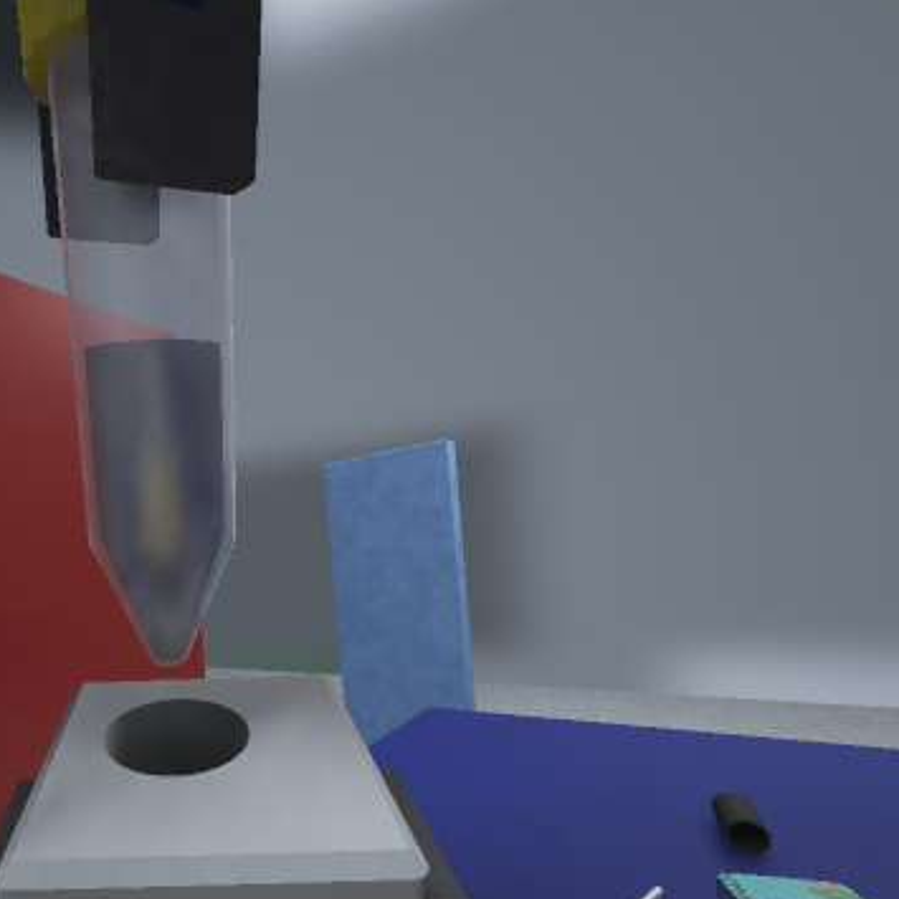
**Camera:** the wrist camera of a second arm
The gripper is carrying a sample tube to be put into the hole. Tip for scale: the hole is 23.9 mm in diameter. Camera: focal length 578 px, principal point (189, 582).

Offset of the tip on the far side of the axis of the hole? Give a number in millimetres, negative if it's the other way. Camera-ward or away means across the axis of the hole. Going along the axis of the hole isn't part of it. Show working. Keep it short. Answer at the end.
Tip at (169, 659), hole at (176, 733)
Gap along the axis ≈ 13.3 mm
Pushed straight in, it lands at (173, 734)
Its miss has a component of 1.2 px closer to the camera
Scale that way ≈ 3.2 px/mm
Offset = 1.2 / 3.2 = 0.4 mm
Answer: -0.4

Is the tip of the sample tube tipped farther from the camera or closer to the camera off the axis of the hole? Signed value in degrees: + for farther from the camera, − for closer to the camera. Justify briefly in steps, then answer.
If it were straight, the sample tube would be seen about 67° from end-on
It's seen about 67° from end-on
Its back end leans 67 - 67 = 0°
Answer: 0

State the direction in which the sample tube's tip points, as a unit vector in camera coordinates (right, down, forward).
[0.04, 0.96, 0.27]
